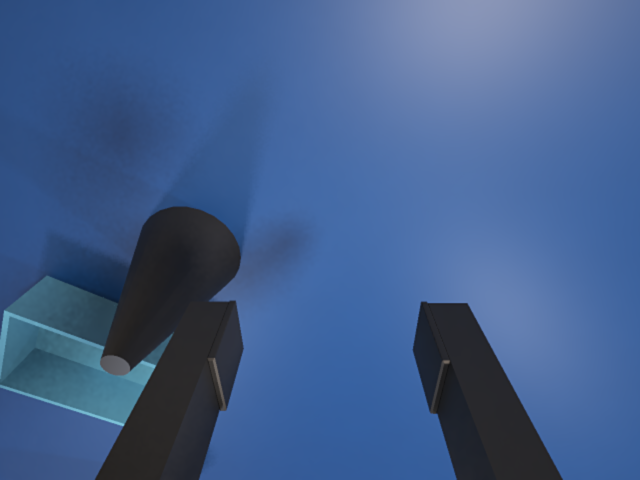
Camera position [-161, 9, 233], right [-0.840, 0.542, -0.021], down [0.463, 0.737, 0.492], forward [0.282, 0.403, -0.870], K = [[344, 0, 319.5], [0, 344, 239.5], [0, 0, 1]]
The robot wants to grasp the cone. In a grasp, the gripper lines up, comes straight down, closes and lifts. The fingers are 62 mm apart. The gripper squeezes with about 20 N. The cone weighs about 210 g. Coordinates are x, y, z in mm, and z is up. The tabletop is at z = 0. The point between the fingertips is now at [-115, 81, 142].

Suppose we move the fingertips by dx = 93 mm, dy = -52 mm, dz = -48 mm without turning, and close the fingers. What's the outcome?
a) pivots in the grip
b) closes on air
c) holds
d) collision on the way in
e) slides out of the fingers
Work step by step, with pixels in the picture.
Open fingertips: [48, 264] and [173, 264]
Their height above the table: 94 mm
Way in: clear.
Between the pads: nothing. They close 27 mm to the side of it.
Answer: b
